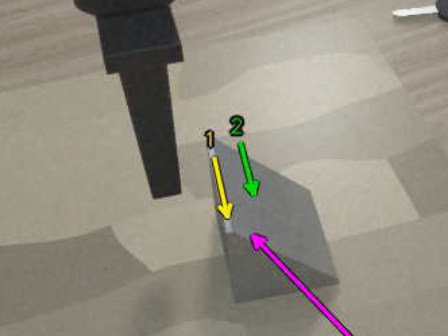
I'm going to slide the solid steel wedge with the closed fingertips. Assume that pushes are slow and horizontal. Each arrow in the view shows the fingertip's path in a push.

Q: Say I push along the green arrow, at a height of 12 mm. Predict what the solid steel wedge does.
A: It slides along with almost no turn.
